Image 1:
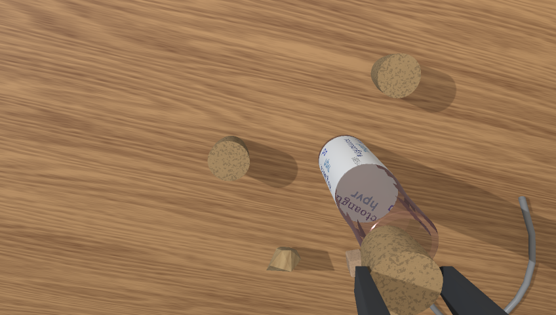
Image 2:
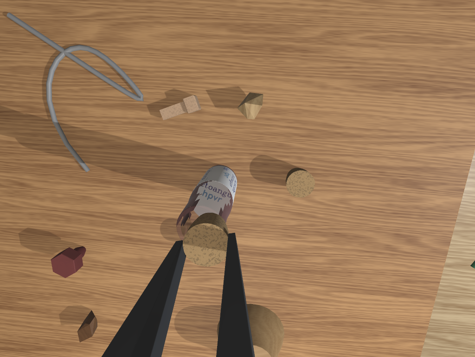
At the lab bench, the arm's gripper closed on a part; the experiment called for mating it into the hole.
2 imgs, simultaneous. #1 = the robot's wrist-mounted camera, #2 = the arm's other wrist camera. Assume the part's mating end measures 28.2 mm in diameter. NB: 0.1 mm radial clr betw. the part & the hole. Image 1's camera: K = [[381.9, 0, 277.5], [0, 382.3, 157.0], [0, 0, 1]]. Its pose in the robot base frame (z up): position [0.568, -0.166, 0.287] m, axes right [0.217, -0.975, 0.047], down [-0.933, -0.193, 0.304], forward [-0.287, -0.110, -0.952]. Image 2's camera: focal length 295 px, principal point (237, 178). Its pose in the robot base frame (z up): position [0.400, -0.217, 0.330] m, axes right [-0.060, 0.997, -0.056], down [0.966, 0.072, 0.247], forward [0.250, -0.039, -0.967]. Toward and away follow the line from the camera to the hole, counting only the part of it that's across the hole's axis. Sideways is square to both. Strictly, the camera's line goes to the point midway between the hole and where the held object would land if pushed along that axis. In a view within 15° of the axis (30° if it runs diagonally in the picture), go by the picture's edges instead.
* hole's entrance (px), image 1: (401, 245)
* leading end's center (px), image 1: (386, 248)
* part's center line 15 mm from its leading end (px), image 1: (395, 267)
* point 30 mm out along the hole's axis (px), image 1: (429, 285)
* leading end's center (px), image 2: (210, 227)
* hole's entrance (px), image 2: (200, 228)
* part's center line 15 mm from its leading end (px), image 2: (208, 236)
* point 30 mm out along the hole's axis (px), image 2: (191, 247)
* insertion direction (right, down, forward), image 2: [0.06, -0.25, 0.97]
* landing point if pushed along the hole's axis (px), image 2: (210, 226)
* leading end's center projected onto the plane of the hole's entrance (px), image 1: (384, 246)
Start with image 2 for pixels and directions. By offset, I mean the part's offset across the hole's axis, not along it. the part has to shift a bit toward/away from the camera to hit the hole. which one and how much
away, 4.1 mm
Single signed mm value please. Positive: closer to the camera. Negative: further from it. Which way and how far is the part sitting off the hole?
4.1
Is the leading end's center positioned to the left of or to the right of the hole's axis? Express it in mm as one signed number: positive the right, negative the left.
6.9
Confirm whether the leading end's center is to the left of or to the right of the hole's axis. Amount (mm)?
6.9 mm right
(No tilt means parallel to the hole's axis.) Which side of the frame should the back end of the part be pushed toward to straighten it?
Left
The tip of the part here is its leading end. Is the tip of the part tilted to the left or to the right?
The tip is tilted to the left.
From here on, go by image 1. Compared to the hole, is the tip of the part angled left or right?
Right.
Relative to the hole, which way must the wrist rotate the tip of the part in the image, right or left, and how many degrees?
Left, 2.5 degrees
